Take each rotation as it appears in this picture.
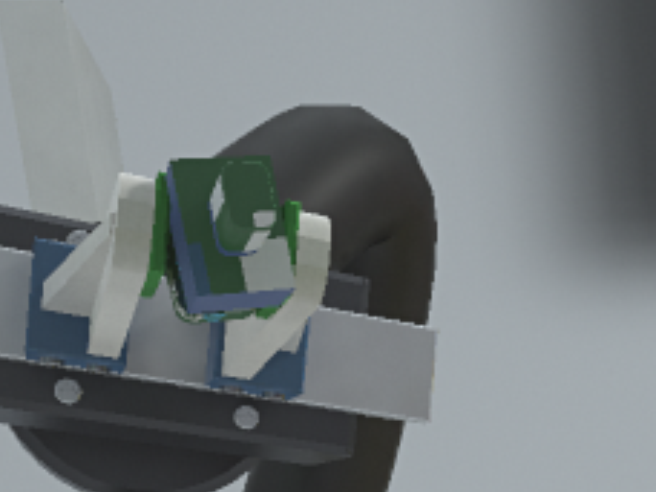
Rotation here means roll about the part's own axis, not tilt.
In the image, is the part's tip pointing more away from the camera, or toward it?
Toward
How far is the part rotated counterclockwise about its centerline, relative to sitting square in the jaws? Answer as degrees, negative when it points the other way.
16
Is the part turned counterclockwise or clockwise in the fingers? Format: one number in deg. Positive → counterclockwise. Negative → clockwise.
16
